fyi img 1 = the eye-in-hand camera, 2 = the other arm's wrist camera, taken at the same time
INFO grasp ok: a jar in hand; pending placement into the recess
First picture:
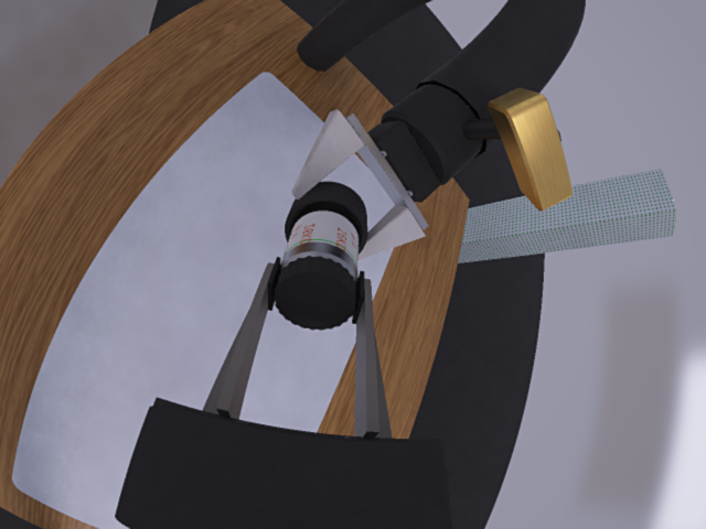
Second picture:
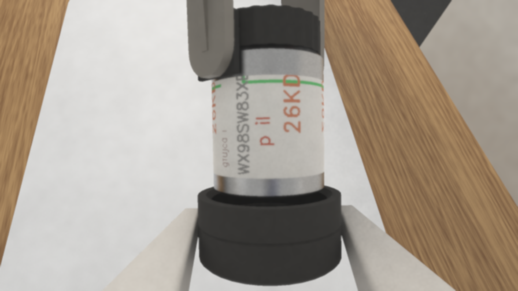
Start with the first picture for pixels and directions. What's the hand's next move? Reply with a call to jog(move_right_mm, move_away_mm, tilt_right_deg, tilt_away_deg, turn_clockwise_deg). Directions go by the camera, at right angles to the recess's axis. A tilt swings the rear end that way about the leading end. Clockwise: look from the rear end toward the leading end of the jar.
jog(0.0, 0.0, 0, 0, 0)
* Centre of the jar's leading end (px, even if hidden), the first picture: (325, 234)
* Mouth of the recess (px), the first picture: (325, 233)
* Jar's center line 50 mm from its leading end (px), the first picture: (316, 286)
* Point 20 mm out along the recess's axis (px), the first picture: (322, 251)
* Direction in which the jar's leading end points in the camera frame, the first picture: [0.02, -0.62, 0.79]
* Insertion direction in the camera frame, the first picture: [0.02, -0.62, 0.79]
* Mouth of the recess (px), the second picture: (268, 191)
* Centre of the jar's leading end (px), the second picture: (268, 189)
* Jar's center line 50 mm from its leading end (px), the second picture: (266, 59)
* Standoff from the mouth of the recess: 0.7 mm
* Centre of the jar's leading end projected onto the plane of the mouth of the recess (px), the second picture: (268, 191)
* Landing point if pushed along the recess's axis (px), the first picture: (325, 233)
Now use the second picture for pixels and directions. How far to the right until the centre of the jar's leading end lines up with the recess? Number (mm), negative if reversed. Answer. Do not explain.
0.0
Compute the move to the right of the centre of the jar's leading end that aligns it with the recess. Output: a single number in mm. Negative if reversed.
0.0
